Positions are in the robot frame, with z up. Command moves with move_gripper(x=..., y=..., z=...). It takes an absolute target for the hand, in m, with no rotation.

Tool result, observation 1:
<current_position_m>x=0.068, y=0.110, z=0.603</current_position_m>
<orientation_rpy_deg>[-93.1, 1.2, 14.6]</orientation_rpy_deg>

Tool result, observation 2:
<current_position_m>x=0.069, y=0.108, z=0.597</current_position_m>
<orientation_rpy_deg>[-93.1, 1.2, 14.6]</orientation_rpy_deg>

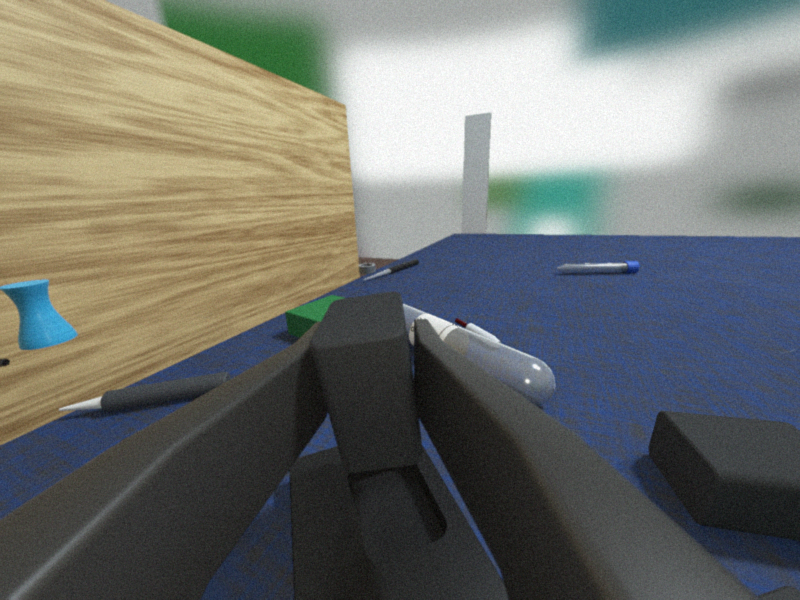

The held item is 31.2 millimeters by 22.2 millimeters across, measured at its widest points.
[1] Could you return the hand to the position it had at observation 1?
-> move_gripper(x=0.068, y=0.110, z=0.603)

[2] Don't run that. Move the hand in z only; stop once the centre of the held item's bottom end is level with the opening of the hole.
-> move_gripper(x=0.069, y=0.108, z=0.573)

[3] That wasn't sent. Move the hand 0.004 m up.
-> move_gripper(x=0.069, y=0.108, z=0.601)
